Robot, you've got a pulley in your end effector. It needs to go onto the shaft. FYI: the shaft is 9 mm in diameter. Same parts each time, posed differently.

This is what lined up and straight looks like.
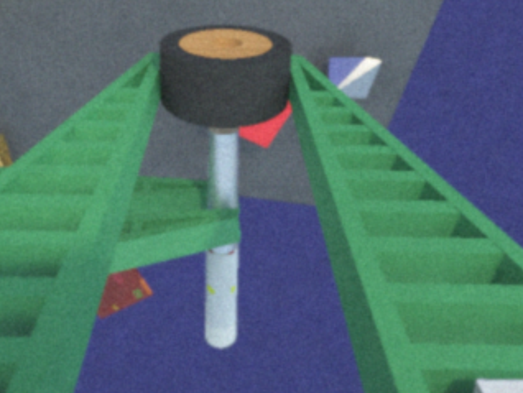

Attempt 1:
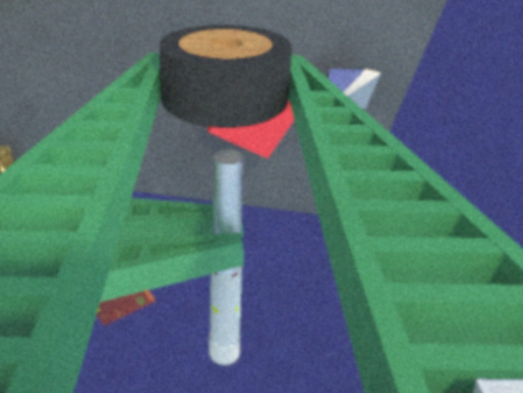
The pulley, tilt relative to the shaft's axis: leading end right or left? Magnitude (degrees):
0°

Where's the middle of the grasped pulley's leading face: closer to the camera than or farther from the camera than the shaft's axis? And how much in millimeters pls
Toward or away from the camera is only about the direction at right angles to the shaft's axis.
closer, 3 mm
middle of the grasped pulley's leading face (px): (224, 100)
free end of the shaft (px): (228, 156)
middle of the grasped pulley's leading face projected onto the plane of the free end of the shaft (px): (223, 162)
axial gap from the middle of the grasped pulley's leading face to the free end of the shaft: 20 mm

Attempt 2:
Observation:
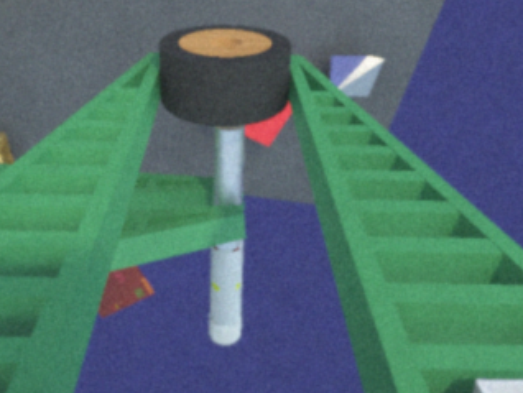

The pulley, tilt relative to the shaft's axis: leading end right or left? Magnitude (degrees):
0°

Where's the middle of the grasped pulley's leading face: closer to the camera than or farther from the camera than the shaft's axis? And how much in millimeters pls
0 mm
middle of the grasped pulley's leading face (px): (224, 99)
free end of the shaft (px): (229, 123)
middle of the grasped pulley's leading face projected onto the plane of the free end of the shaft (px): (224, 123)
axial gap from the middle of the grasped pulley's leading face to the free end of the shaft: 8 mm

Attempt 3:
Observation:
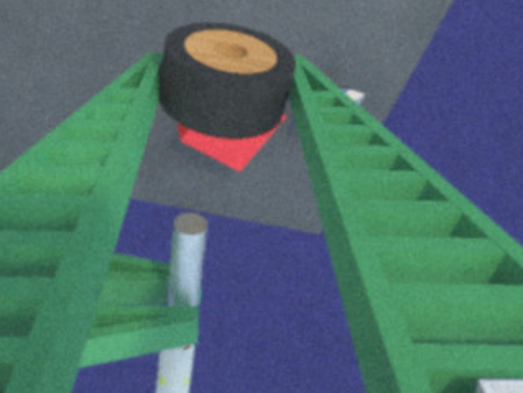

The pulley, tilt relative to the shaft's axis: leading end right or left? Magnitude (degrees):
left, 3°

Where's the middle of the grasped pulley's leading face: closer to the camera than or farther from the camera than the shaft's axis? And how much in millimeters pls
farther, 21 mm
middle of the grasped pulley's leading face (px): (220, 103)
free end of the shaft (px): (190, 223)
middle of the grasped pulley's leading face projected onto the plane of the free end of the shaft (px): (211, 180)
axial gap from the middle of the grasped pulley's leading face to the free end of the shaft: 26 mm
